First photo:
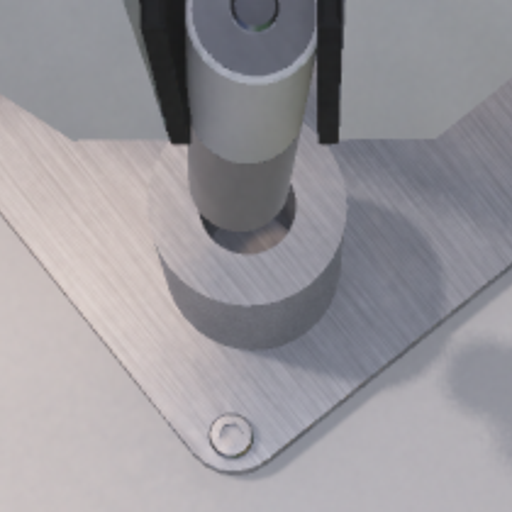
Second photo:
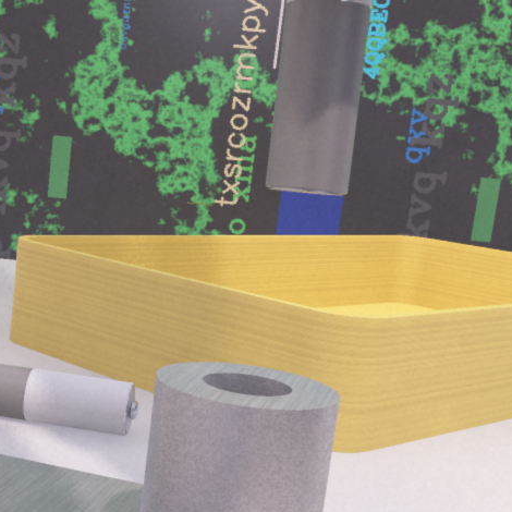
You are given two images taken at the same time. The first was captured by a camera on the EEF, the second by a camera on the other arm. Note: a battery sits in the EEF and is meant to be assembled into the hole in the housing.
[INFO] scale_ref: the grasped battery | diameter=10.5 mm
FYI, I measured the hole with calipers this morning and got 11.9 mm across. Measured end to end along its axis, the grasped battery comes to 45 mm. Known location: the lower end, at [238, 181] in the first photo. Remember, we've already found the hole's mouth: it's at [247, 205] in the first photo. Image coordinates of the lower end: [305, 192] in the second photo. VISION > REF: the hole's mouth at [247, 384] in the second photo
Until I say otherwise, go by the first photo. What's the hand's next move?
Swing the battery's top 3° left and 3° farther from the camera, pivoting on its lower end. Shift the battery 0.7 mm right and 5.6 mm farther from the camera. Then push it straight in.
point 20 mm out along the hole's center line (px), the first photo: [241, 146]
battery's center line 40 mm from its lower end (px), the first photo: [252, 32]
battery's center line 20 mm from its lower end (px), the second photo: [324, 35]
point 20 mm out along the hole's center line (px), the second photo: [266, 233]
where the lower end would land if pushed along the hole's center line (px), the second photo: [279, 382]
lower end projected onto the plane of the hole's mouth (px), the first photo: [246, 252]
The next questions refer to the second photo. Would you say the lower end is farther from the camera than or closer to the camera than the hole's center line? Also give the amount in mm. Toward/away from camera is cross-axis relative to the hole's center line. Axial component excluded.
farther, 3.7 mm
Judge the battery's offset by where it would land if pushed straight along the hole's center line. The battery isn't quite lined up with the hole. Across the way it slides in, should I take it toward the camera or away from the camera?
toward
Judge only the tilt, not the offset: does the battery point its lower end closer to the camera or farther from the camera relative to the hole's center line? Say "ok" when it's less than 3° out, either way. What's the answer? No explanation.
closer
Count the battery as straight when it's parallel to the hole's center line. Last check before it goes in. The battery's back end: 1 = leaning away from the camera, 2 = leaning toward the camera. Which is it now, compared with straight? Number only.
1
